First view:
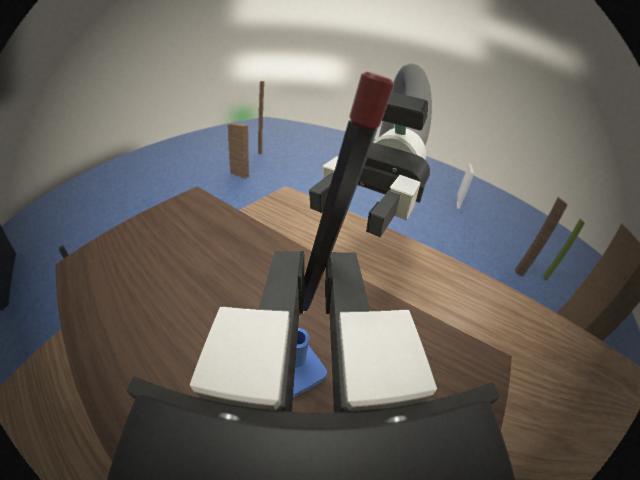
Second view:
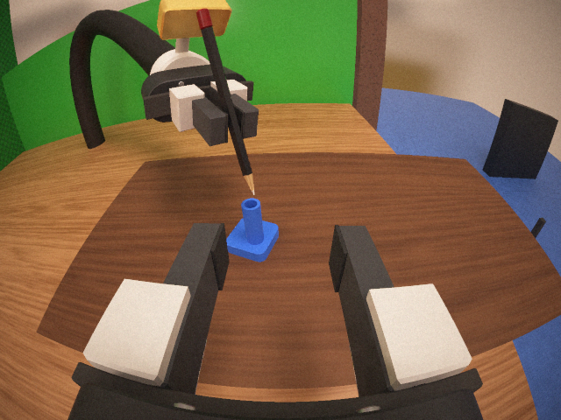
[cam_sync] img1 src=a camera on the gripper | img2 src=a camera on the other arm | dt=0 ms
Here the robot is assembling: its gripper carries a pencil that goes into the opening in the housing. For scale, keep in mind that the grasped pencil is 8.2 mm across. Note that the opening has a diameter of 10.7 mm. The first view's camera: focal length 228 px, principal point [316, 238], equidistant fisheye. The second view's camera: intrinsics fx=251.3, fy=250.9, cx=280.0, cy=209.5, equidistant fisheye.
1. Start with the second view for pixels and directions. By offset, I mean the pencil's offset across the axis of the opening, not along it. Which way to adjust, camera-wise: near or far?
Far.
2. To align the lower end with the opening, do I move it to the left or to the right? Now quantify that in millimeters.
Left, 3.5 mm
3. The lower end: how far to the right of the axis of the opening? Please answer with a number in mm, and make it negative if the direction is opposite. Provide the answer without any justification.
3.5
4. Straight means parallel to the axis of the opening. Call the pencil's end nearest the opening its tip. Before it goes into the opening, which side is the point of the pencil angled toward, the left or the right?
It's angled toward the right.
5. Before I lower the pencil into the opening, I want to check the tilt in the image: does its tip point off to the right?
Yes
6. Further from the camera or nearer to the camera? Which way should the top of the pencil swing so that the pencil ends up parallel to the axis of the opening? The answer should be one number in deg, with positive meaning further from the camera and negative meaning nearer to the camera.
-7
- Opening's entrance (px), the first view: [297, 337]
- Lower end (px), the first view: [299, 316]
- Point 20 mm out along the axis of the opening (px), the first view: [299, 323]
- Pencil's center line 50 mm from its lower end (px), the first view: [312, 278]
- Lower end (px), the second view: [254, 194]
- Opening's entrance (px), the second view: [250, 204]
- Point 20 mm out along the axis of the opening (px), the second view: [248, 183]
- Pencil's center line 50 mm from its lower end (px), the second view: [235, 132]
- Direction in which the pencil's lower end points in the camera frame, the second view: [0.20, 0.81, 0.55]
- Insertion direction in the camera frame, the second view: [0.03, 0.77, 0.63]
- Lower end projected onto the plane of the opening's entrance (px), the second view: [255, 209]
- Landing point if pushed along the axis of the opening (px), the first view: [298, 327]
